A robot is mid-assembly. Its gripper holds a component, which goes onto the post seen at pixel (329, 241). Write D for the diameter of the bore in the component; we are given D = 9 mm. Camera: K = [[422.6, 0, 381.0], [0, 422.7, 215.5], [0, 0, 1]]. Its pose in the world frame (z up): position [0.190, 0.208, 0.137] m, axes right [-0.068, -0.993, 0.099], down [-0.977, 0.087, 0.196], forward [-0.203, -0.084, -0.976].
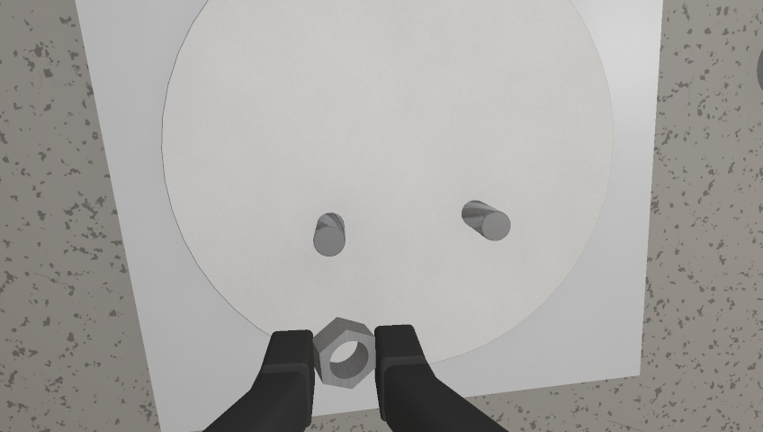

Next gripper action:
Tilt the component's tail end 18.4° left, pivoting on its leading end. Move the component 3.1 mm left and 22.1 mm closer to the camera. Then guide it straight on.

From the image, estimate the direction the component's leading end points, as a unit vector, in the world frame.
[0.06, 0.31, -0.95]

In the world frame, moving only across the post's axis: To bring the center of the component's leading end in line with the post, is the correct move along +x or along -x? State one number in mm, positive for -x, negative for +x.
-22.3

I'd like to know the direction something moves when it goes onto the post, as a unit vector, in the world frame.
[0.00, 0.00, -1.00]

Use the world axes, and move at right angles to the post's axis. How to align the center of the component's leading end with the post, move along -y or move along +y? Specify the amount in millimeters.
+y, 0.5 mm

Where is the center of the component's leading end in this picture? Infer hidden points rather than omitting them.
(339, 344)

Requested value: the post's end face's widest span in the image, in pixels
32 px

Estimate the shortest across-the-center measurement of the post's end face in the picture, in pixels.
30 px

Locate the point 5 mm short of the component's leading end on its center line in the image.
(346, 355)

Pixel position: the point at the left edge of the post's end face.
(313, 241)

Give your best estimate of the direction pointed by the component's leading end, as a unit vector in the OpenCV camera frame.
[-0.41, -0.22, 0.89]

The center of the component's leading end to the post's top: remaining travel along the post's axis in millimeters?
Hard to tell when looking along the axis: roughly 8 to 19 mm. A side view would settle it.

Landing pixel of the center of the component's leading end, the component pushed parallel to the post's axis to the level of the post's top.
(339, 326)

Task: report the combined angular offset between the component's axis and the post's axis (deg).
18.4°
